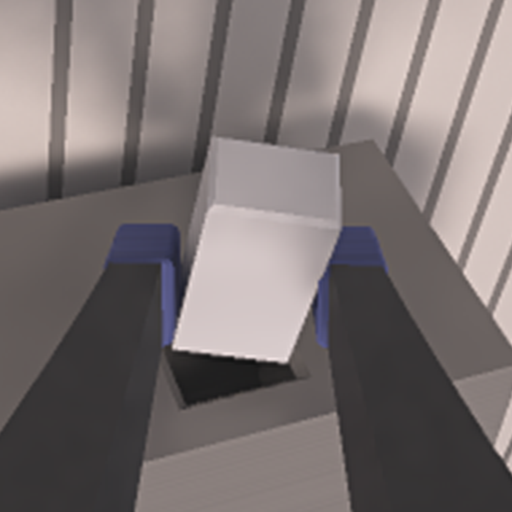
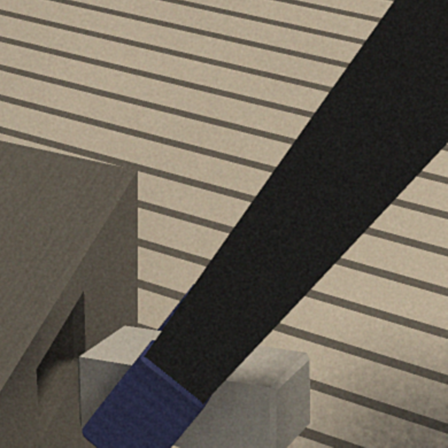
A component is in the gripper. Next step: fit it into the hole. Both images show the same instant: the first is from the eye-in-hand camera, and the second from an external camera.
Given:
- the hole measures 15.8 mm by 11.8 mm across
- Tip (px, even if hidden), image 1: (230, 322)
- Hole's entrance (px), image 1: (227, 352)
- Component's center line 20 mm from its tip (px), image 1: (259, 233)
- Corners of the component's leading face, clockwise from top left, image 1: (181, 286), (281, 298), (280, 360), (176, 347)
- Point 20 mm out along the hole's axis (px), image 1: (236, 248)
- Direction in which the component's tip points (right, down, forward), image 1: [-0.18, 0.58, 0.79]
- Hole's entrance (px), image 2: (62, 364)
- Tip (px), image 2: (99, 375)
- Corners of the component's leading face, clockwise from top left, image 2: (77, 358), (118, 330), (120, 390), (79, 421)
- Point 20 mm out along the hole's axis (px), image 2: (187, 399)
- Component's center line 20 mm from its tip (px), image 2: (223, 395)
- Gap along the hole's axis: 6.1 mm
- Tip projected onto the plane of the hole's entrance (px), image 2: (62, 364)
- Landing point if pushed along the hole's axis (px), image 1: (227, 352)
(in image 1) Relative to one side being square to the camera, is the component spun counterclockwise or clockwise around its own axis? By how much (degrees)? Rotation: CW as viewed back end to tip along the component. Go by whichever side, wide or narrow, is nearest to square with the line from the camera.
13° counterclockwise
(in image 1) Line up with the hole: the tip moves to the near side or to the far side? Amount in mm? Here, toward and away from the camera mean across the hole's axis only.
0.0 mm
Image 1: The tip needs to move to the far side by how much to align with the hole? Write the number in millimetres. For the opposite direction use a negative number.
0.0
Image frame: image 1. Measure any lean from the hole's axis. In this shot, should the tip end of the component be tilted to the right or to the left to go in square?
It should be tilted to the right.
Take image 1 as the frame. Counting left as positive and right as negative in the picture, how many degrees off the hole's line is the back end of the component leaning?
-7°
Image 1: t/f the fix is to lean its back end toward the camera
false
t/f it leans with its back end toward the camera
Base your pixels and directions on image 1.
true
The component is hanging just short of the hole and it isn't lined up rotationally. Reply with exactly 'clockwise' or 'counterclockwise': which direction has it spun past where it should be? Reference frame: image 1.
clockwise
